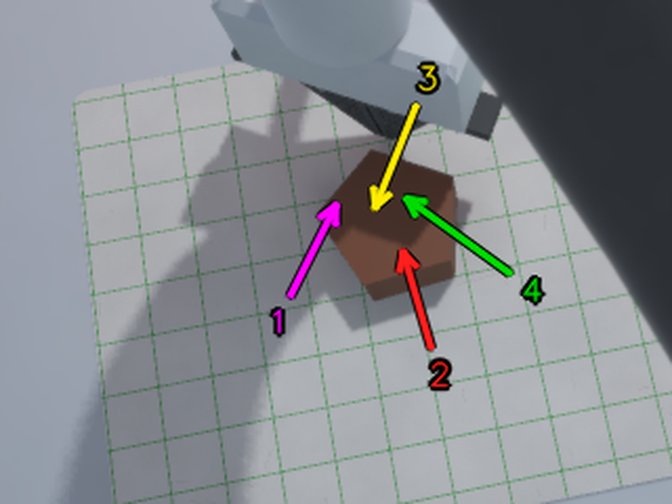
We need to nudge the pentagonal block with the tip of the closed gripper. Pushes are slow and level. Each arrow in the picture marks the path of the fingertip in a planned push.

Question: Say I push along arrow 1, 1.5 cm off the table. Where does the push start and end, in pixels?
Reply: From (290, 295) to (335, 205)

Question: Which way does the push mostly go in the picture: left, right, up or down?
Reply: up

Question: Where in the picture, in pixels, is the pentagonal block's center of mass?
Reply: (395, 227)

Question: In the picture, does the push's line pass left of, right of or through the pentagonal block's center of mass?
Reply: Left of it

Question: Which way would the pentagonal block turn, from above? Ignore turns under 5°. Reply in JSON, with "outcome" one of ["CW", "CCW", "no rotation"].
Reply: {"outcome": "CW"}
